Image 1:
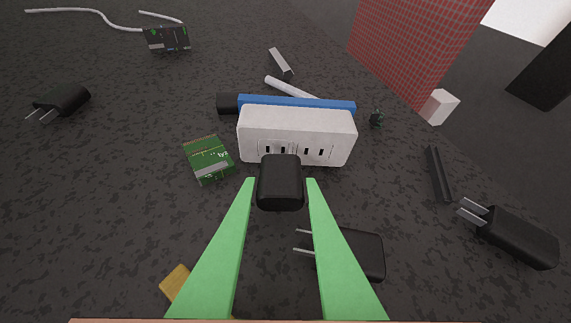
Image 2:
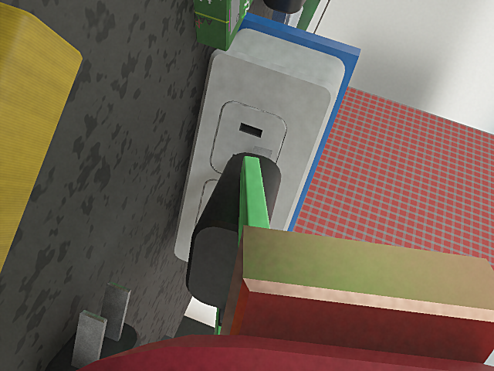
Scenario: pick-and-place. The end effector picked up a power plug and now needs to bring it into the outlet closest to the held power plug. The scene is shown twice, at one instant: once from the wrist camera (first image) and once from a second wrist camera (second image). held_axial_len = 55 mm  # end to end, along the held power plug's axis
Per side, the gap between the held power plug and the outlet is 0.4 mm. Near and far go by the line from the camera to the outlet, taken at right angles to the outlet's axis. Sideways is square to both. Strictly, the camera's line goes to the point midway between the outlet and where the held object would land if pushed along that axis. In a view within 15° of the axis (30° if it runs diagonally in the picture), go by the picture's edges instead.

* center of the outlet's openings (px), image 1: (275, 149)
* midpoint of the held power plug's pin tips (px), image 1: (281, 145)
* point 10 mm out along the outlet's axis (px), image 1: (274, 158)
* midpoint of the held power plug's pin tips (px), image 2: (259, 165)
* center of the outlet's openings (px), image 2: (246, 146)
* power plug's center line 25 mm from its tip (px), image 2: (245, 204)
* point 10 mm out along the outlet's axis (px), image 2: (238, 158)
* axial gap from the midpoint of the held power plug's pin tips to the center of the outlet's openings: 1.5 mm
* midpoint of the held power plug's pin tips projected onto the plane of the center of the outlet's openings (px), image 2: (260, 163)
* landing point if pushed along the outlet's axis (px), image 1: (281, 144)
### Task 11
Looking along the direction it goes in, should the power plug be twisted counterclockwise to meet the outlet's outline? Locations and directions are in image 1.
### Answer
No.
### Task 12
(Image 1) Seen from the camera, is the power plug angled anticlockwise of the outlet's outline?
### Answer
Yes
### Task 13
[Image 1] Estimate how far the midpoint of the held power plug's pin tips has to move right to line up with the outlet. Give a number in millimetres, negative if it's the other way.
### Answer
-4.7
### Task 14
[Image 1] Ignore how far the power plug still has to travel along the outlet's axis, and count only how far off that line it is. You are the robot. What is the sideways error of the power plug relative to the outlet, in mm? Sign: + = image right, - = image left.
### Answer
+4.7 mm
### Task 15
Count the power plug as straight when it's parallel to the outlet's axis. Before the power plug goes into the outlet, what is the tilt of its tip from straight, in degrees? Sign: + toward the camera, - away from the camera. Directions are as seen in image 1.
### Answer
-4°
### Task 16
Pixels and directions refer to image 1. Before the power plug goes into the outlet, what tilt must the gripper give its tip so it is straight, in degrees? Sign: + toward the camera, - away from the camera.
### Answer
+4°
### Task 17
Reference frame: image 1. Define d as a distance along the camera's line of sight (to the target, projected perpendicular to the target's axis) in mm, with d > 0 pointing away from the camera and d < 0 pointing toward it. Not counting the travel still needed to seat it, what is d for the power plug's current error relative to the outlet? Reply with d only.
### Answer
-6.4
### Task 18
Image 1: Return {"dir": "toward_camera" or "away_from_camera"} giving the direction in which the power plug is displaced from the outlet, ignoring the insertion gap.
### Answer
{"dir": "toward_camera"}
